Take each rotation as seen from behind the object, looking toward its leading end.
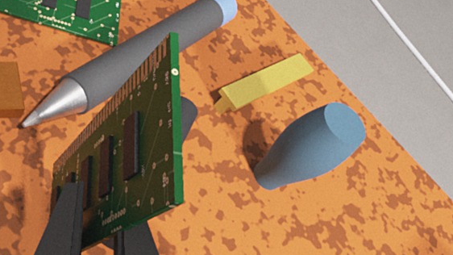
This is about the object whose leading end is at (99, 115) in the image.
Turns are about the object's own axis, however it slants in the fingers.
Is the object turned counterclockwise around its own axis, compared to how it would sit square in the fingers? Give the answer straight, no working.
no
